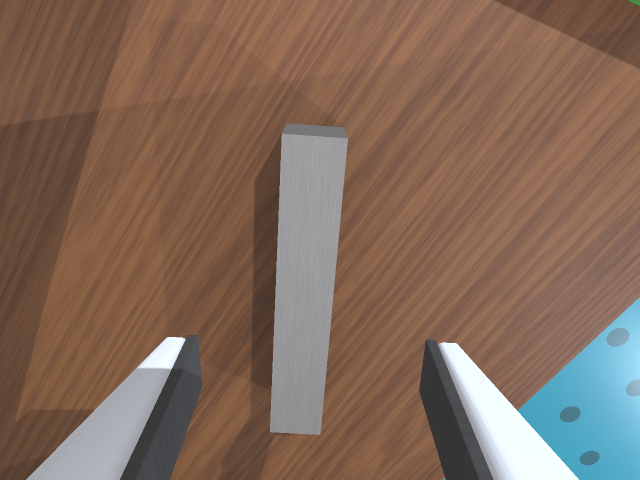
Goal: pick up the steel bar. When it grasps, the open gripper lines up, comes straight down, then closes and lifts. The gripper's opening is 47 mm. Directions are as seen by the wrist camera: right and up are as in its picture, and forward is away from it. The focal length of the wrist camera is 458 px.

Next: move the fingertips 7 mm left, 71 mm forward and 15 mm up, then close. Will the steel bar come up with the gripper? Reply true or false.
true

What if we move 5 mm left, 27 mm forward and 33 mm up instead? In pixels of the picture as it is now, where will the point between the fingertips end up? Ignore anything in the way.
(296, 215)
